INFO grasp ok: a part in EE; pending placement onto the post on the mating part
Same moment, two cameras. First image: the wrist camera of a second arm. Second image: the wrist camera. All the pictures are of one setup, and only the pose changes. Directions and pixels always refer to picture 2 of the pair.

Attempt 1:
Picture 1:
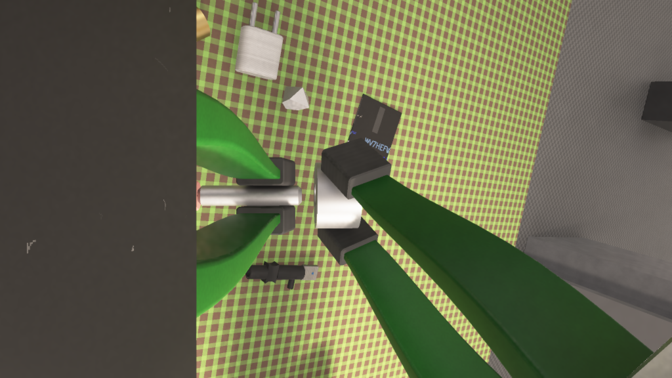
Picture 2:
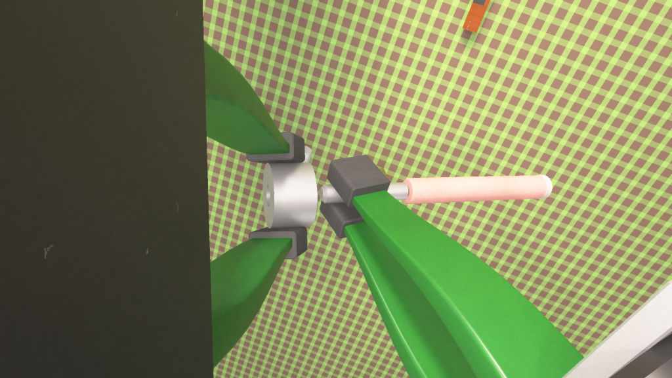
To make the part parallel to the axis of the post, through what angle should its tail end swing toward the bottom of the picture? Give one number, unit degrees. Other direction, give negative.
0.0

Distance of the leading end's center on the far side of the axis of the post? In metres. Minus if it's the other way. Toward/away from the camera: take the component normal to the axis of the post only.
0.000

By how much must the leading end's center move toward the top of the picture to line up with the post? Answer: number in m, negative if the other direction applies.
0.000

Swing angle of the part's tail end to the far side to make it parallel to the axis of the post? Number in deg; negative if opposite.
0.0

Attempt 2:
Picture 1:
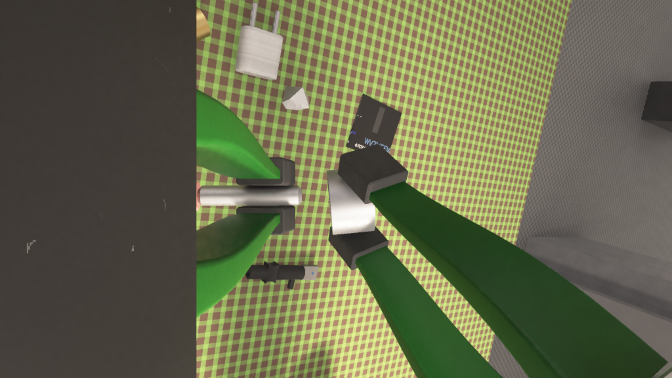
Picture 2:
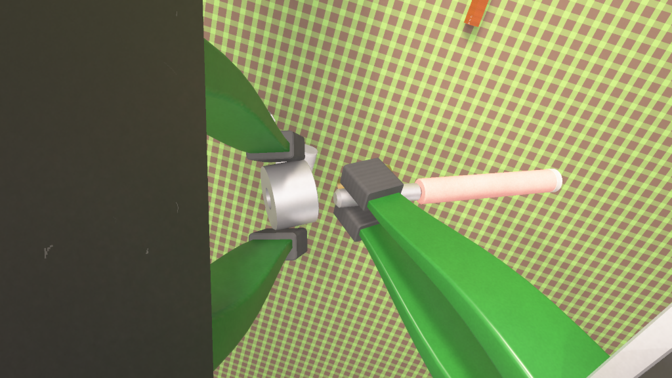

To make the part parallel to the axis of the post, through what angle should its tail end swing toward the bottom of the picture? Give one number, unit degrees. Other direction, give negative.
-6.8

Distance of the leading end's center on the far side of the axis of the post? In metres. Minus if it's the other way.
0.000

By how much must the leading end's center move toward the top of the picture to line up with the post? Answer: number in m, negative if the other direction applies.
-0.004

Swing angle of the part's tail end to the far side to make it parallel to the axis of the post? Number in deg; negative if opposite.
-0.5

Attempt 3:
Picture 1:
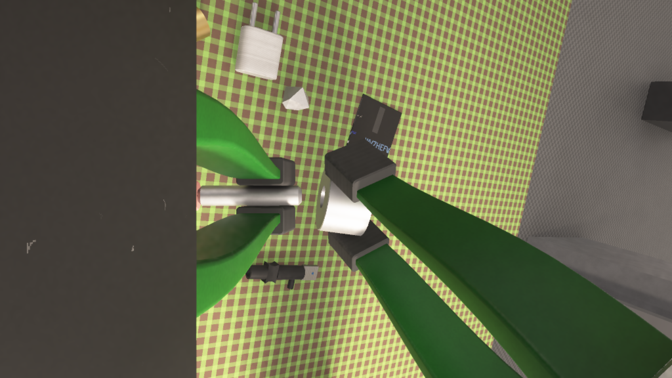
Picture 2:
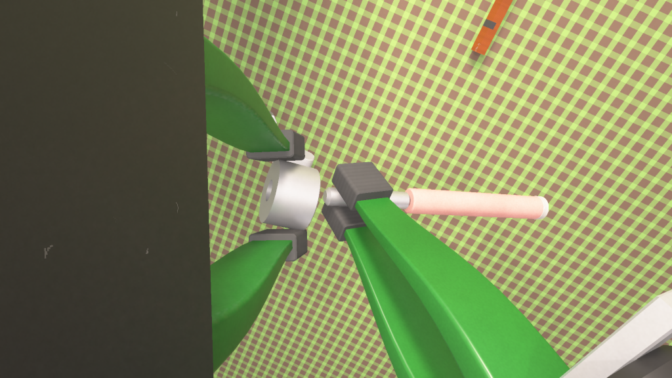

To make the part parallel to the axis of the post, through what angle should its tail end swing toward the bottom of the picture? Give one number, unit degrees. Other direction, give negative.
+10.1

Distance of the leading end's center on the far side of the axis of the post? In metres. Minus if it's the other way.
-0.003

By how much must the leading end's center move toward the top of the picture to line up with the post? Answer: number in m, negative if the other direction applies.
+0.002

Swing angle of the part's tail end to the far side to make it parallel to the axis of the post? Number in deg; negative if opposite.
+1.4
